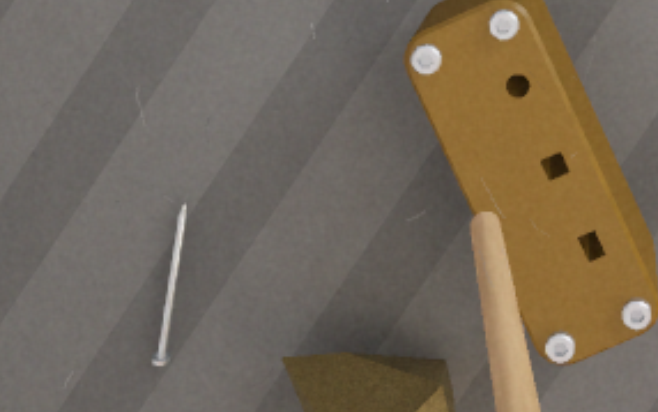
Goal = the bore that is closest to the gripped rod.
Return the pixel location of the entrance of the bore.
(517, 86)

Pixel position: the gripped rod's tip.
(484, 224)

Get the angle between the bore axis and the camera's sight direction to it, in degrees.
18.9

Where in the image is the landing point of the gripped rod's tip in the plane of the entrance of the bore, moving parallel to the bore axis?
(518, 91)

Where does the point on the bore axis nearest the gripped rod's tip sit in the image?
(484, 217)

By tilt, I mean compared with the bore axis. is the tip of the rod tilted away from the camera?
yes

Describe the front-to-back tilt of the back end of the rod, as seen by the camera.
Leaning toward the camera

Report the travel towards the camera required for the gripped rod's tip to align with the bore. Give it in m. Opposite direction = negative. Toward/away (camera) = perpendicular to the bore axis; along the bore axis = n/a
0.0011

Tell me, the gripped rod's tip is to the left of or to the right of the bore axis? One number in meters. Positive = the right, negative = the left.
0.0003

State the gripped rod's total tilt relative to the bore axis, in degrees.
11.0
